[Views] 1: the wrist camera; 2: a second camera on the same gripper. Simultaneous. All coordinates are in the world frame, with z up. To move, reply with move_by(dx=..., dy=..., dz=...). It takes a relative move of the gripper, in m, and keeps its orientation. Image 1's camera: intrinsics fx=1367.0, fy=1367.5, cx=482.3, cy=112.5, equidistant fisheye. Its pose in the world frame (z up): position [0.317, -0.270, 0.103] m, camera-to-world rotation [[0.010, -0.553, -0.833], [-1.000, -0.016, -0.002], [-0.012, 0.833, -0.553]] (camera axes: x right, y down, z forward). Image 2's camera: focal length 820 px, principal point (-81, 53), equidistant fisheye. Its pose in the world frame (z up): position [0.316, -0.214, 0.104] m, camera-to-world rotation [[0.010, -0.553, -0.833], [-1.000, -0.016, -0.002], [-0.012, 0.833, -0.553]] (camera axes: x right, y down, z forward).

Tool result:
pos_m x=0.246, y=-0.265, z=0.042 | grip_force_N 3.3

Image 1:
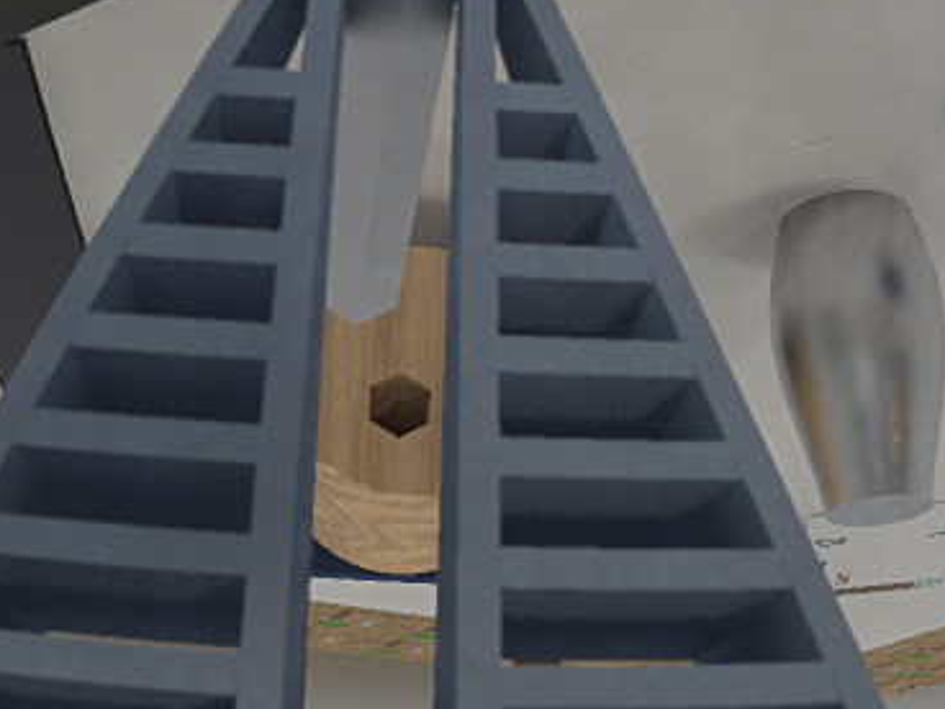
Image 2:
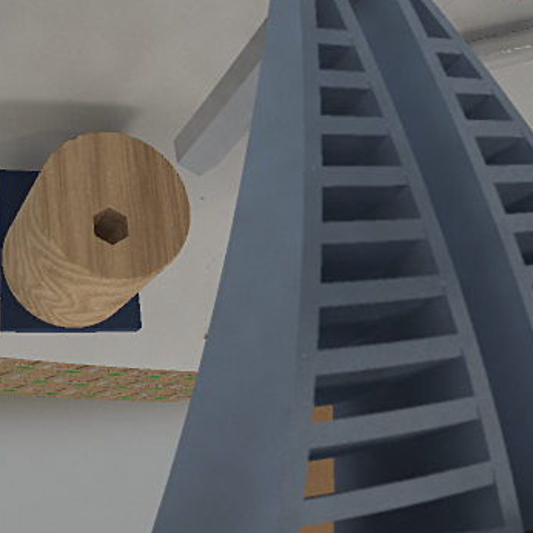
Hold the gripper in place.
move_by(dx=0.000, dy=0.000, dz=0.000)
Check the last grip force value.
3.3 N
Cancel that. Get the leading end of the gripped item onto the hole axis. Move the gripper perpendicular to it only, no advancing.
move_by(dx=-0.001, dy=-0.006, dz=-0.012)
